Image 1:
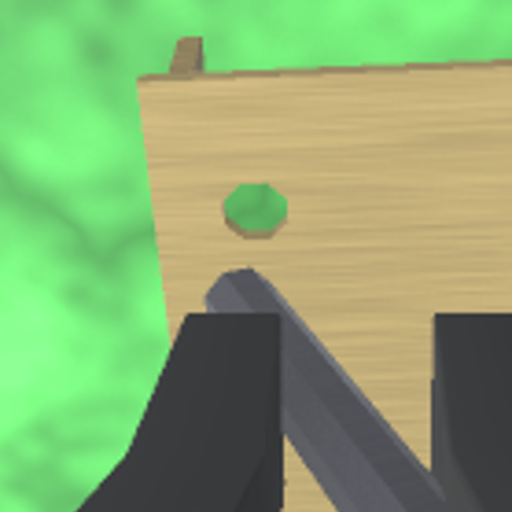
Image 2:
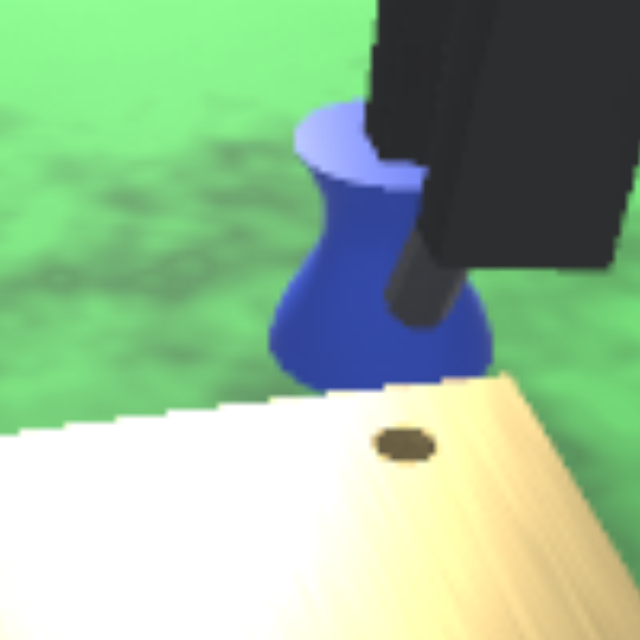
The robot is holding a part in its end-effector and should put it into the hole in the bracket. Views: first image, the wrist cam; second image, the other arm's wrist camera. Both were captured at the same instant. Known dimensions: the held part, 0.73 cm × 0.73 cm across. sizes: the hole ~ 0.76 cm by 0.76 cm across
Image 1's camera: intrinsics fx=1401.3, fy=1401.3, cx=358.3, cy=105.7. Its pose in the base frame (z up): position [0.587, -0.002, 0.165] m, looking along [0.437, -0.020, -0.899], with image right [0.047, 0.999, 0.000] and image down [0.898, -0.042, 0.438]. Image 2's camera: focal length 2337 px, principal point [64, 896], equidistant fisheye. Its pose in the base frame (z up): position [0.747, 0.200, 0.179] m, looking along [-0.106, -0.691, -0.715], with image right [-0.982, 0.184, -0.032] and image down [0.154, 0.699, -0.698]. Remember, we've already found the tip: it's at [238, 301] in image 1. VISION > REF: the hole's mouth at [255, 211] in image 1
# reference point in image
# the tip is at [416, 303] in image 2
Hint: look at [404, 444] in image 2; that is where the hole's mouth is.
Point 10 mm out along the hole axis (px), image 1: [249, 256]
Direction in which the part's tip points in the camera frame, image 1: [-0.38, -0.28, 0.88]
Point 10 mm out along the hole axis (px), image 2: [409, 374]
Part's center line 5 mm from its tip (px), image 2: [428, 276]
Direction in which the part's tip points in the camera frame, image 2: [-0.15, 0.38, 0.91]
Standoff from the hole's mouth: 19.4 mm
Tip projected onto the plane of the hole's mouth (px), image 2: [406, 442]
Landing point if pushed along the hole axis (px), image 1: [251, 209]
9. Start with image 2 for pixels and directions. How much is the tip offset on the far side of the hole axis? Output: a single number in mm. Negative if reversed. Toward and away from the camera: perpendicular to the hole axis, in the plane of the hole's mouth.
0.6
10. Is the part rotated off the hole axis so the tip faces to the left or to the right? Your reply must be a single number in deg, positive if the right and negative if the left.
-14
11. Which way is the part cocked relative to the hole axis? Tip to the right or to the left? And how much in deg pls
14° left
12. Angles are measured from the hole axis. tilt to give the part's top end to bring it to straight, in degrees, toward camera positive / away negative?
-20°
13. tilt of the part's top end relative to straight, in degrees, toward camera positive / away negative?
+20°
